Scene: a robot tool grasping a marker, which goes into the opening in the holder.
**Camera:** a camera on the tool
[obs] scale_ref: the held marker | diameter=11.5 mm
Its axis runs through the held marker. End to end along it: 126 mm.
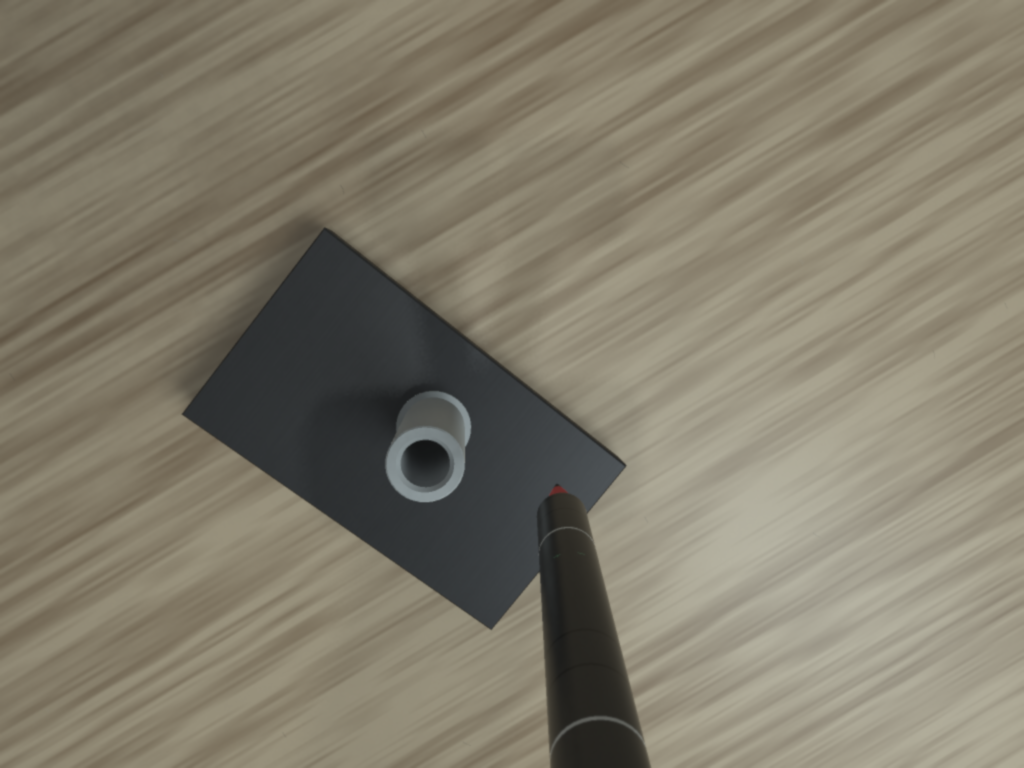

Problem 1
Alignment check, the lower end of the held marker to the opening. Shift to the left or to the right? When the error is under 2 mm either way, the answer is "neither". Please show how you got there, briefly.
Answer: Leading end at (557, 485), opening at (425, 464)
Gap along the axis ≈ 3.2 mm
Pushed straight in, it lands at (555, 482)
Its miss has a component of 126.3 px to the right
Scale that way ≈ 3.84 px/mm
Offset = 126.3 / 3.84 = 32.9 mm
So: left
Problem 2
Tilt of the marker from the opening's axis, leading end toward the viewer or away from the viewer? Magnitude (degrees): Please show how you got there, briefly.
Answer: If it were straight, the marker would be seen about 19° from end-on
It's seen about 21° from end-on
Its rear end leans 21 - 19 = 2° away from the viewer, so its leading end points toward the viewer
So: toward, 2°
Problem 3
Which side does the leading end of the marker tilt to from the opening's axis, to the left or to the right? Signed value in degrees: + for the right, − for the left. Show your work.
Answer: Leading end at (557, 485)
50 mm back along its center line: (572, 584)
If it were straight, that would be at (598, 570)
The difference has a component of 27.3 px to the left
At about 5.53 px/mm, that's 27.3 / 5.53 = 4.9 mm
Its rear end leans asin(4.9 / 50) = 6° that way, so its leading end points to the right
So: 6
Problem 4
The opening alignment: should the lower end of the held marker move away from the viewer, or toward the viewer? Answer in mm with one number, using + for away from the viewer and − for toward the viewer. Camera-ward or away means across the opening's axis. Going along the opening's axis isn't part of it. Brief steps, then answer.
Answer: Leading end at (557, 485), opening at (425, 464)
Gap along the axis ≈ 3.2 mm
Pushed straight in, it lands at (555, 482)
Its miss has a component of 37.4 px away from the viewer
Scale that way ≈ 3.7 px/mm
Offset = 37.4 / 3.7 = 10.1 mm
So: -10.1
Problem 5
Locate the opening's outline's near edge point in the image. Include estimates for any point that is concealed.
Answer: (421, 440)
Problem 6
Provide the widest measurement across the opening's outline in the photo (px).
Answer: 50 px
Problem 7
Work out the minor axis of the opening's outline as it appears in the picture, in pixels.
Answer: 48 px
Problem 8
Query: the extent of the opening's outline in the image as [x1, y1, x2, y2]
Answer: [400, 440, 450, 488]
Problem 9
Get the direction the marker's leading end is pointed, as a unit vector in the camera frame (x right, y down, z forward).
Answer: [0.00, -0.20, 0.98]
